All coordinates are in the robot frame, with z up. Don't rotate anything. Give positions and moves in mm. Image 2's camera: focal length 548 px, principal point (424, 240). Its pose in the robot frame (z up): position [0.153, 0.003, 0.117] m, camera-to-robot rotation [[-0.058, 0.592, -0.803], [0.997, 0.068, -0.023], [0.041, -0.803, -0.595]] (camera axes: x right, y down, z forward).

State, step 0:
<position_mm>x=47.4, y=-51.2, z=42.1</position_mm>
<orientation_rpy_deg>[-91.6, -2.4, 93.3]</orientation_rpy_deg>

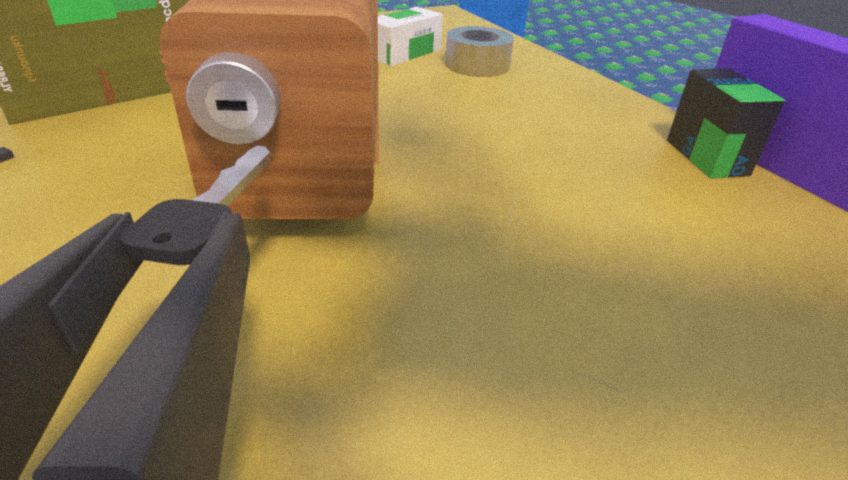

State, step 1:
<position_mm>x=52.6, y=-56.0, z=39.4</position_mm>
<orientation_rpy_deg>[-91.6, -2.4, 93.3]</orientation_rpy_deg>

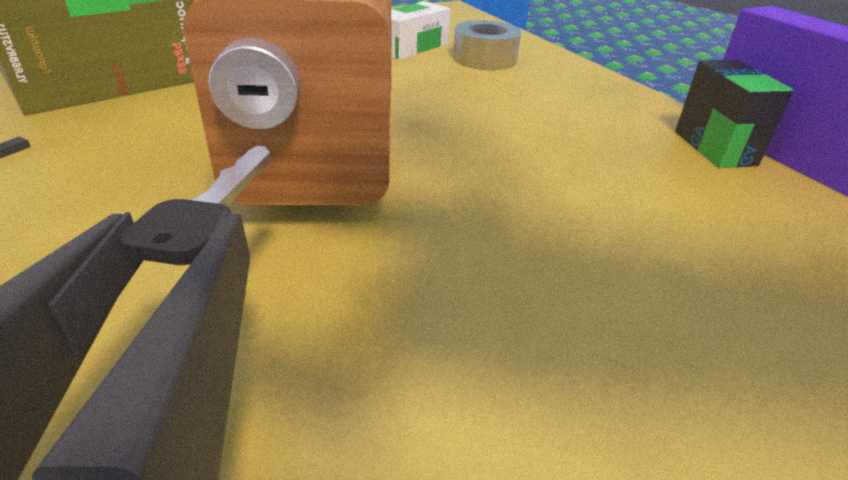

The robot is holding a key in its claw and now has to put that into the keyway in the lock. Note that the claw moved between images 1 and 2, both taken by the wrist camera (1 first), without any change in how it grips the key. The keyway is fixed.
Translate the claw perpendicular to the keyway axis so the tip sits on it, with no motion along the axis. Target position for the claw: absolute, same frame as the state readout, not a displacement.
x=52.8, y=-58.0, z=54.3

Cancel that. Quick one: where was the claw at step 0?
x=47.4, y=-51.2, z=42.1
